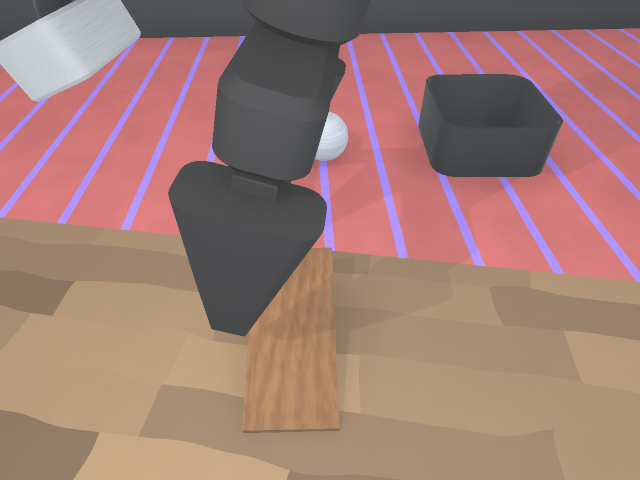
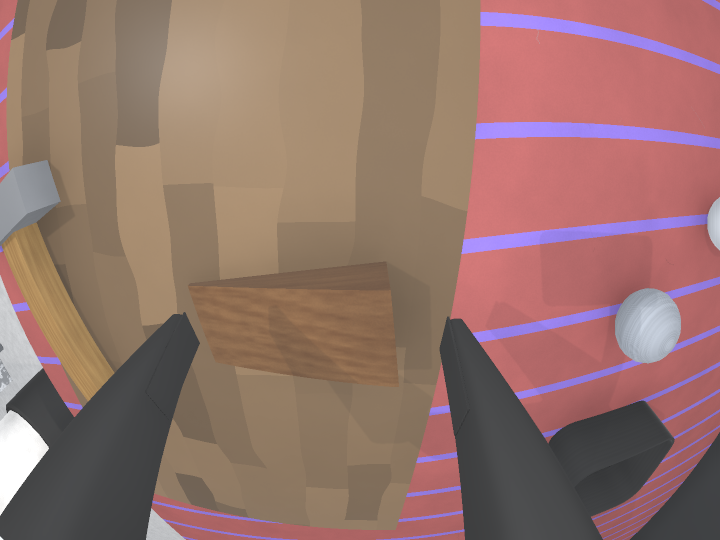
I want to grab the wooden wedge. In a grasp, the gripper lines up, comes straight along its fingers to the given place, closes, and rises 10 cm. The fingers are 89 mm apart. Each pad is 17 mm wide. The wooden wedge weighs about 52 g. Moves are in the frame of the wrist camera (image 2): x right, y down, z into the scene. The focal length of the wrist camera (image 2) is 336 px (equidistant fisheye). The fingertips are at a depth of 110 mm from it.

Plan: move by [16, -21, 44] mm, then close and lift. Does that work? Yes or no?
No

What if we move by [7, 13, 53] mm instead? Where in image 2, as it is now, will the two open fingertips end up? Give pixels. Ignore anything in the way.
[254, 337] and [429, 339]

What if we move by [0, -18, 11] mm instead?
[204, 278] and [436, 279]

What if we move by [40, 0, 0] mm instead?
[298, 332] and [544, 328]

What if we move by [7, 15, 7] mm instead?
[218, 364] and [454, 369]

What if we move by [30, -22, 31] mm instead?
[288, 267] and [491, 267]

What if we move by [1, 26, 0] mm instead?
[201, 395] and [442, 404]

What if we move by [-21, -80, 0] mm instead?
[158, 125] and [379, 105]
